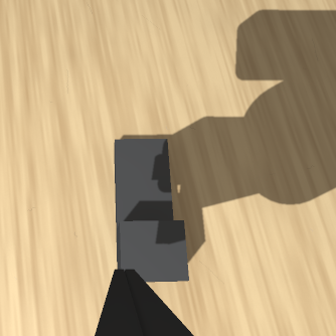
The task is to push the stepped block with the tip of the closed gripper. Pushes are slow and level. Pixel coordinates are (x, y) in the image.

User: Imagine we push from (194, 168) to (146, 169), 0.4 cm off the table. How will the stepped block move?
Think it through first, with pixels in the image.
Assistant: In the image, it goes mostly left.
The center of mass is at (145, 225).
The push's line passes above the center of mass.
Pushing left, above the center of mass, turns it counterclockwise.
Answer: It slides, and turns counterclockwise by about 20° (seen from above).
